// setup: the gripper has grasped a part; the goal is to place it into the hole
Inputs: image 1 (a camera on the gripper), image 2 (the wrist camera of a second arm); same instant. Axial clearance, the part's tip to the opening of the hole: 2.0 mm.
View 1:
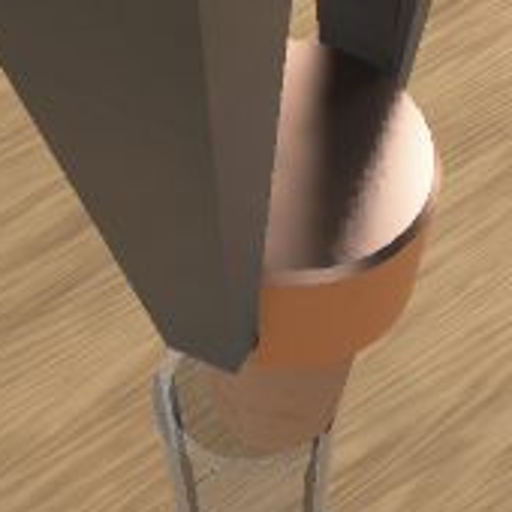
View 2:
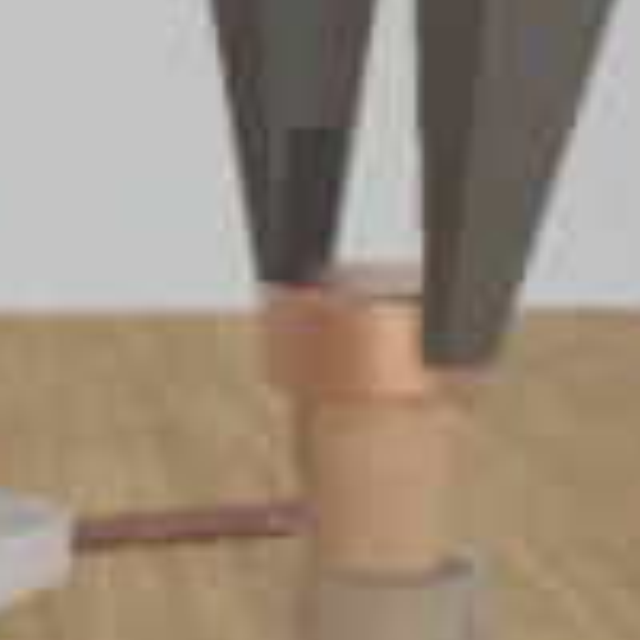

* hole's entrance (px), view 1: (246, 391)
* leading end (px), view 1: (275, 391)
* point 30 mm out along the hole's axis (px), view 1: (239, 249)
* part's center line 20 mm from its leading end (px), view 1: (280, 304)
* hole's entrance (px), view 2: (393, 562)
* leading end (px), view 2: (371, 554)
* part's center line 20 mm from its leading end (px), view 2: (373, 433)
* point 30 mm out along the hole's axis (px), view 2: (402, 379)
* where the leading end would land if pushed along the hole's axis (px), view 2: (370, 566)
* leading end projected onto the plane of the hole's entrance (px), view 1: (275, 399)

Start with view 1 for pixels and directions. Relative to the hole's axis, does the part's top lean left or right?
right

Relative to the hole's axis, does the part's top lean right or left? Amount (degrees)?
1.9° right

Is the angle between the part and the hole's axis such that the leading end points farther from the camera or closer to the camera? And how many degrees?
1.0° farther

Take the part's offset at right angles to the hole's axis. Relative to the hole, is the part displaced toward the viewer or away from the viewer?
Toward the viewer

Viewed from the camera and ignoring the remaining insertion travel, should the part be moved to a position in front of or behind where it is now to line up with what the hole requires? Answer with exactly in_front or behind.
behind
